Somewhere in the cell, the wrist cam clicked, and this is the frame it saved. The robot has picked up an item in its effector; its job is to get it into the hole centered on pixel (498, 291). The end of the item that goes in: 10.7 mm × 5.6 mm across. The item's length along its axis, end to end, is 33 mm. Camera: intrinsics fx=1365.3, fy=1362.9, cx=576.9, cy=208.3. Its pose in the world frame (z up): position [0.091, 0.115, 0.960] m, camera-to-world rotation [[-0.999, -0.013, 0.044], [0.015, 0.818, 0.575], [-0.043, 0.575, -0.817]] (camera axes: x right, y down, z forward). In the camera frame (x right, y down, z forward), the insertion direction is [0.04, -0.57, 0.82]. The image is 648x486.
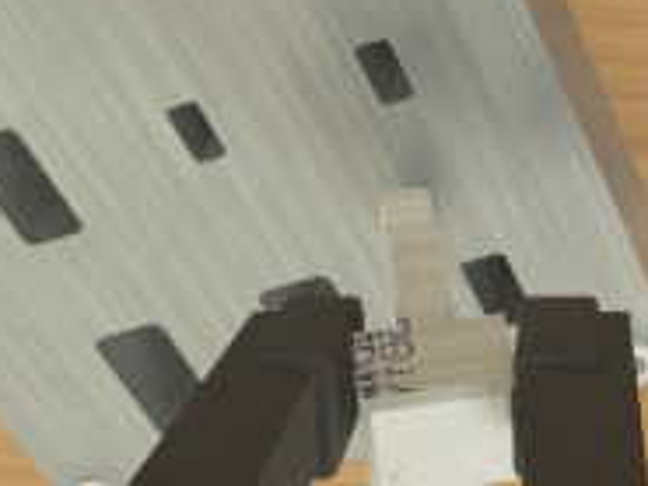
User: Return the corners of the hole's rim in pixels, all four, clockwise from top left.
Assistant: (457, 264), (503, 251), (537, 319), (493, 330)

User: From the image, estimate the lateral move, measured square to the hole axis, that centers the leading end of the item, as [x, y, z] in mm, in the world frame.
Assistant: [-9.3, 13.2, 0.0]

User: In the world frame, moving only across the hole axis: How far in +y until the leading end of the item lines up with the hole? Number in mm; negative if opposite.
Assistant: 13

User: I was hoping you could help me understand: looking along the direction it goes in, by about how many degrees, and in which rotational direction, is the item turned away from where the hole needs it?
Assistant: 20.8° clockwise

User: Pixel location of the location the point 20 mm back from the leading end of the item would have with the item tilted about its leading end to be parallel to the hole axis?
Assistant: (379, 340)

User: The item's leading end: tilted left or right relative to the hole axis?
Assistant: Left

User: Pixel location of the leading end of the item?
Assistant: (407, 225)

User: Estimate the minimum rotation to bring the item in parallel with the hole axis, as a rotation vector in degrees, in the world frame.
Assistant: [6, 14, 0]

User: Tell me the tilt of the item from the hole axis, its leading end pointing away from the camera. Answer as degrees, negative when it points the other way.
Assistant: -2.6

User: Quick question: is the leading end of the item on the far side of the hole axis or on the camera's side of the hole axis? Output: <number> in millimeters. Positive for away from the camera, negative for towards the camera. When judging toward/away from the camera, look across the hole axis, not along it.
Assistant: -11

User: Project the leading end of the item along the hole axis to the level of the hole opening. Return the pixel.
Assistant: (413, 202)

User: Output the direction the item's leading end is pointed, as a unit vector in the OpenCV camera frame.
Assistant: [-0.20, -0.64, 0.74]

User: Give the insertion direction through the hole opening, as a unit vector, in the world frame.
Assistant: [0.00, 0.00, -1.00]

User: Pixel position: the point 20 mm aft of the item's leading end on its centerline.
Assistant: (428, 350)
